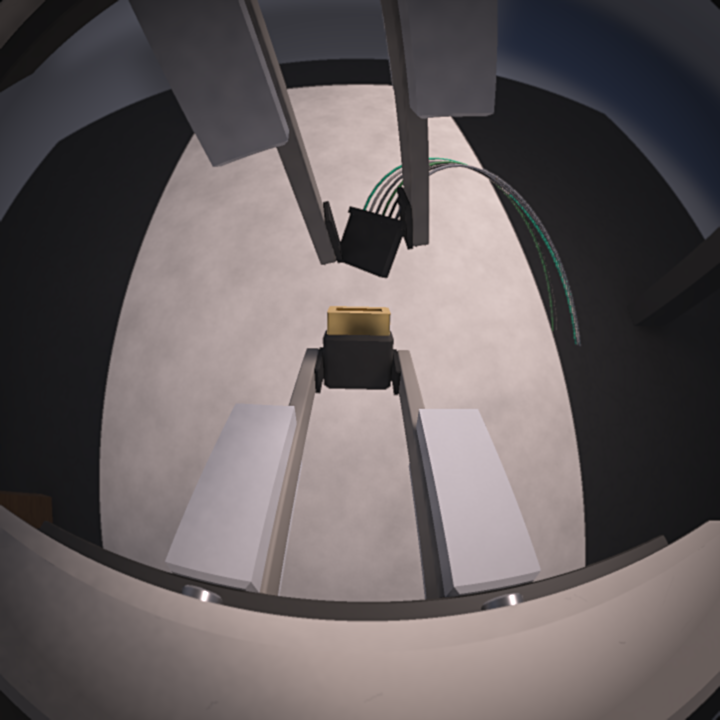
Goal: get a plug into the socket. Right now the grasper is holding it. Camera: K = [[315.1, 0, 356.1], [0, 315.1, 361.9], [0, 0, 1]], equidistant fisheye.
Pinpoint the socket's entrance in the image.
(359, 309)
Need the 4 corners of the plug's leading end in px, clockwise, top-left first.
(334, 259), (342, 261), (387, 278), (380, 277)
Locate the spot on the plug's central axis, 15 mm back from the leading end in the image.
(378, 217)
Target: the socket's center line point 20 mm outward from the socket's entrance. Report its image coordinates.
(360, 248)
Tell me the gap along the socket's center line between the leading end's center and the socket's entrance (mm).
15 mm
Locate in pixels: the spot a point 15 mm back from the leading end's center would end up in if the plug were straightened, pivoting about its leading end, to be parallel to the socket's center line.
(361, 214)
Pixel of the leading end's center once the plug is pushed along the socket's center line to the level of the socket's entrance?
(359, 321)
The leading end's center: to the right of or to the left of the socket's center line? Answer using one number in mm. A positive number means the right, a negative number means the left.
0
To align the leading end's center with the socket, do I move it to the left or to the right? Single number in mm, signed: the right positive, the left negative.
0
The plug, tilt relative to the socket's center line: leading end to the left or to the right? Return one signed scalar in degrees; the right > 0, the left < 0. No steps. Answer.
-17
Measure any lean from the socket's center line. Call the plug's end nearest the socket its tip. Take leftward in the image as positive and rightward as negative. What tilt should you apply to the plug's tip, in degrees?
-17°
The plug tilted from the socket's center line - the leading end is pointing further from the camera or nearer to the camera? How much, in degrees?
0 deg
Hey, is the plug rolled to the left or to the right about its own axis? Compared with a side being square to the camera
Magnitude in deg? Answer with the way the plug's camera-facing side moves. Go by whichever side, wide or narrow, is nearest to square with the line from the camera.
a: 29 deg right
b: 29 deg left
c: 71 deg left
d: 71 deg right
b
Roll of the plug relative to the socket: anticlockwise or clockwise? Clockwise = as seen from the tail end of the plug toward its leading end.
clockwise
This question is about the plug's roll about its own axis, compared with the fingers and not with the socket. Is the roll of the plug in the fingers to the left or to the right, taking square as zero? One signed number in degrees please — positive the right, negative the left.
-30
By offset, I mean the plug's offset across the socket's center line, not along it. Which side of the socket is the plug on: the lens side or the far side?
the lens side
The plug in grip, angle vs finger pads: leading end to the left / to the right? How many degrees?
left, 31 deg
